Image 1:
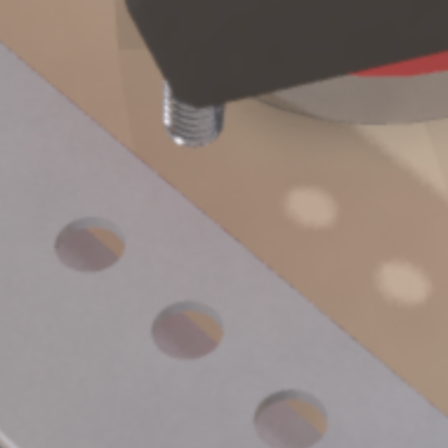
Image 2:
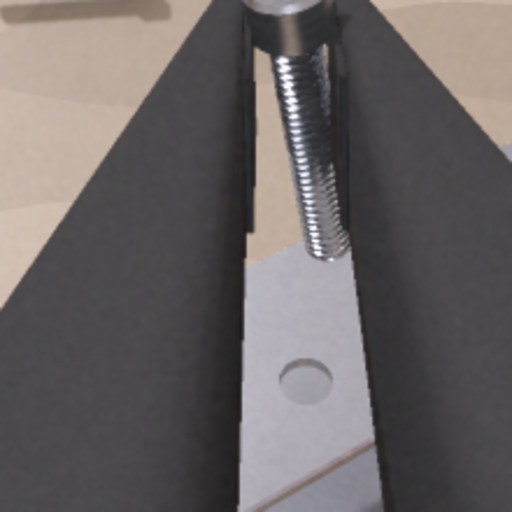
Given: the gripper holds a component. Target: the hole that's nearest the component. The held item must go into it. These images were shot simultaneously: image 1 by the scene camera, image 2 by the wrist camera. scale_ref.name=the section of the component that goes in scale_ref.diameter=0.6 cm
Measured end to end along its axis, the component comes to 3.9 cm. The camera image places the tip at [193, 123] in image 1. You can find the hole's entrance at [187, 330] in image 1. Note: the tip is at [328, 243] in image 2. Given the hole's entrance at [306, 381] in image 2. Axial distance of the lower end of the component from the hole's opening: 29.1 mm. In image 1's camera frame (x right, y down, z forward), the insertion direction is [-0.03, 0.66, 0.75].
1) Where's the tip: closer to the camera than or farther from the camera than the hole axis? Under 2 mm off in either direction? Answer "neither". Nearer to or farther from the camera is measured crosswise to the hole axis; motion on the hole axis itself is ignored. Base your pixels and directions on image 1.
Farther
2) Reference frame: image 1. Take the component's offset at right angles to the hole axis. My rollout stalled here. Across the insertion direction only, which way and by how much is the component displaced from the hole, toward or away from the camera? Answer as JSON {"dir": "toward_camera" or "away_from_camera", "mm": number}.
{"dir": "away_from_camera", "mm": 3.2}
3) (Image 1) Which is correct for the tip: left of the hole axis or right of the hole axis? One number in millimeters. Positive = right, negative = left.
1.6
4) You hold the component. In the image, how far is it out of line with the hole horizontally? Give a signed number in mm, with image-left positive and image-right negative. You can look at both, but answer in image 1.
-1.6 mm
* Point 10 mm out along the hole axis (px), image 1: [184, 271]
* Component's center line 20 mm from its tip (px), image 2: [308, 121]
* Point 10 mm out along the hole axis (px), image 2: [305, 333]
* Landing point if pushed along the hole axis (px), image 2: [327, 394]
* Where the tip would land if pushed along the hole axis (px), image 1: [201, 304]
